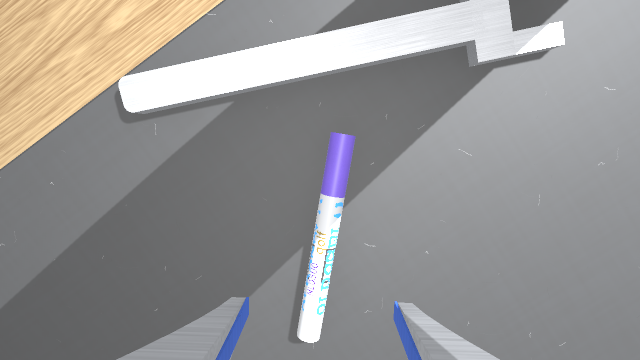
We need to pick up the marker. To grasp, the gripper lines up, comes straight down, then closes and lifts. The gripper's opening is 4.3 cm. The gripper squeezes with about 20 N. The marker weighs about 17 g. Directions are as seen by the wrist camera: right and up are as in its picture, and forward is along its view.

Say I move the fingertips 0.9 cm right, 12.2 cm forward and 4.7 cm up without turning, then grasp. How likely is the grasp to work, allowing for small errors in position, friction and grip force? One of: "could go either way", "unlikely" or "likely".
likely
